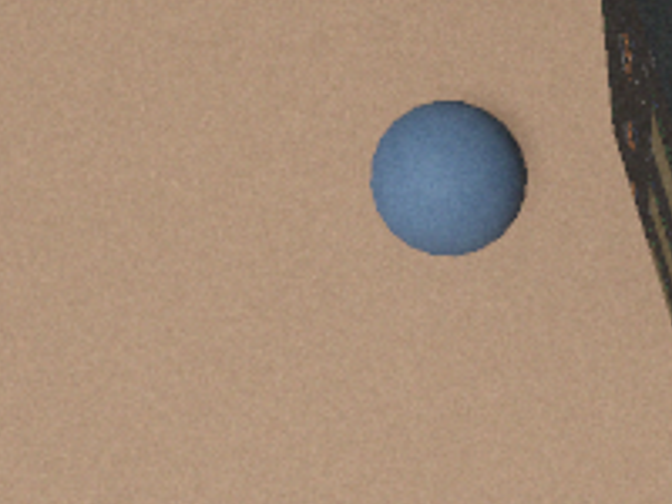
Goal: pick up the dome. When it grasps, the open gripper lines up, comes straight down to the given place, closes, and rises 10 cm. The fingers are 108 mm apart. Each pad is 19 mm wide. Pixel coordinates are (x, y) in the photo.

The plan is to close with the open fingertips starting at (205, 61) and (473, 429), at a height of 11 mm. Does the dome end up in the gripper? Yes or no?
No
